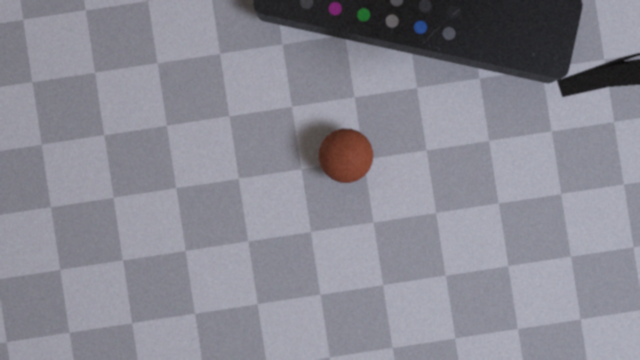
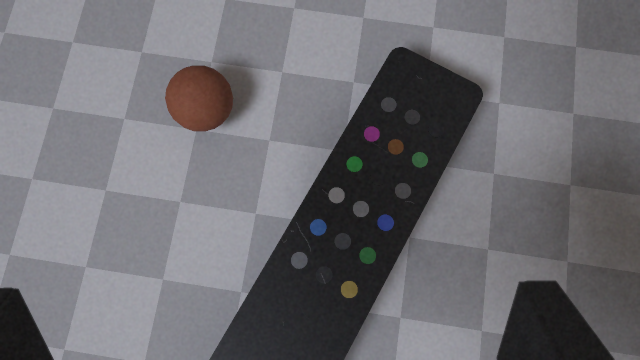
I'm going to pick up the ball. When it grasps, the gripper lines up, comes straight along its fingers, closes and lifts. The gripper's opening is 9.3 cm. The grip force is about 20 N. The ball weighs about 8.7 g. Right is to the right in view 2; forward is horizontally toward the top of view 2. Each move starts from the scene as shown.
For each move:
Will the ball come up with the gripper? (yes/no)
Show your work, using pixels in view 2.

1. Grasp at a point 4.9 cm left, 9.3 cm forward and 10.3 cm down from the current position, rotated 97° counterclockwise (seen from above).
Open fingertips: (186, 4) and (201, 193)
Their height above the table: 1.7 cm
Way in: clear.
The fingers overlap it by 1.5 cm from their tips.
Width at the pads: 2.9 cm
Once gripped, the pads press on it head-on.
Weight: about 8.7 g
Center of mass: (199, 98)
The pads can hold that.
Answer: yes

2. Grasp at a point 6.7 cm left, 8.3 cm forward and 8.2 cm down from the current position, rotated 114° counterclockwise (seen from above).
Open fingertips: (97, 4) and (173, 197)
Their height above the table: 3.9 cm
Way in: clear.
Between the pads: nothing. They close 0.6 cm to the side of it.
Answer: no
